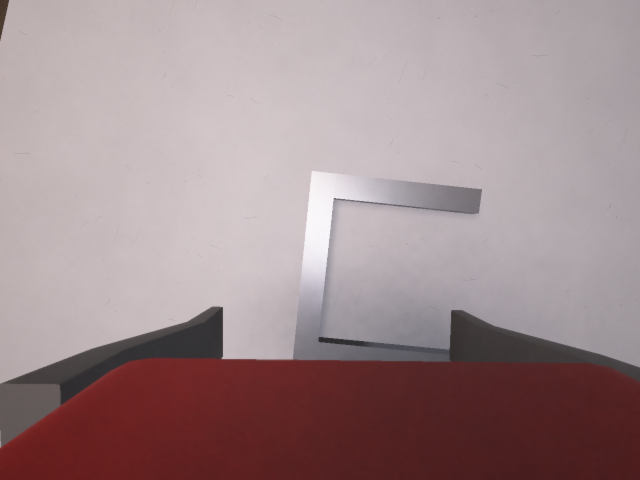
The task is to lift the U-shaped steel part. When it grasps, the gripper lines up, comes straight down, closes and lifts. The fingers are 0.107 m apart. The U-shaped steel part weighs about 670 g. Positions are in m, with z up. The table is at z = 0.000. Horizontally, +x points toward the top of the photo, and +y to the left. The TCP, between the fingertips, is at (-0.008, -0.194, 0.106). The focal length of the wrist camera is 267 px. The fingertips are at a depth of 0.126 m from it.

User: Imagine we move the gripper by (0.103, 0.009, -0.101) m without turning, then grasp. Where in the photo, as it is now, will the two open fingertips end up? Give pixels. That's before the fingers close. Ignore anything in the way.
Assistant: (253, 161) and (382, 164)

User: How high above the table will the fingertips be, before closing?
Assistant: 0.005 m

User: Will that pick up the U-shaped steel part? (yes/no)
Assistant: no

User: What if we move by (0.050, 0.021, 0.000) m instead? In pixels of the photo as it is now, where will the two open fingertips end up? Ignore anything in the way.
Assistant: (174, 225) and (406, 229)

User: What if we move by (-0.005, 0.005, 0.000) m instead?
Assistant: (211, 342) and (438, 345)

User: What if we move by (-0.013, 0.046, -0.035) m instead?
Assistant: (166, 330) and (344, 333)

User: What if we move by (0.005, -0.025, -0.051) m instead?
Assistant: (288, 294) and (450, 296)
